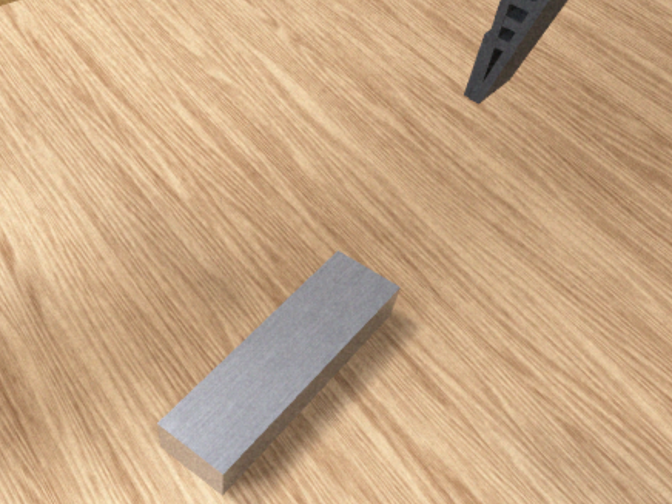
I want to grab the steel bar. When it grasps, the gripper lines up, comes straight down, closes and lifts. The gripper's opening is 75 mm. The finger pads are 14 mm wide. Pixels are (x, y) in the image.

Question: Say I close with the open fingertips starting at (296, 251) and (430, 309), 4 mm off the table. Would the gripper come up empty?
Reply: Yes
